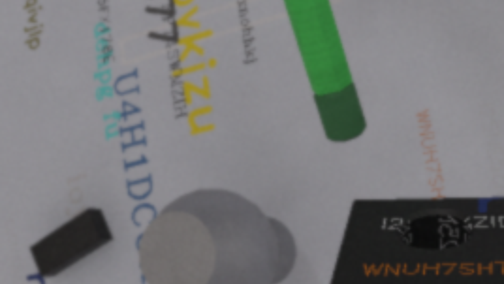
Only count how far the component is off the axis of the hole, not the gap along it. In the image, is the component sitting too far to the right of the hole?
No
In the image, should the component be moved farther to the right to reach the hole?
Yes
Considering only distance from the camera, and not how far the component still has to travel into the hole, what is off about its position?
It is too far from the camera
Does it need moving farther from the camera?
No.
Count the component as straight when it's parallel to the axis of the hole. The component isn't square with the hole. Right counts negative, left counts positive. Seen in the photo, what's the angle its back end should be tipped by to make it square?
-10°
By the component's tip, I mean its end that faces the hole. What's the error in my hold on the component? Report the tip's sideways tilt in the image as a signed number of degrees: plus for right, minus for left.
10°
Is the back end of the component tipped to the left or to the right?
left
